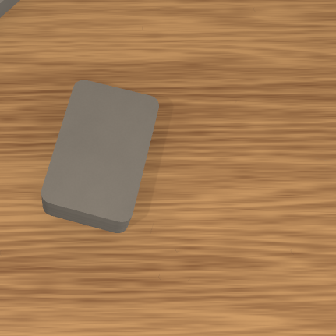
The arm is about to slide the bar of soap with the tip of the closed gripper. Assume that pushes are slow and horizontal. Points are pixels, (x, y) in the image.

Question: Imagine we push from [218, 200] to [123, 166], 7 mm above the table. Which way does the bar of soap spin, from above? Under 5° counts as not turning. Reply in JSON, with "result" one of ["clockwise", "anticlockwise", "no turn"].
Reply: {"result": "no turn"}
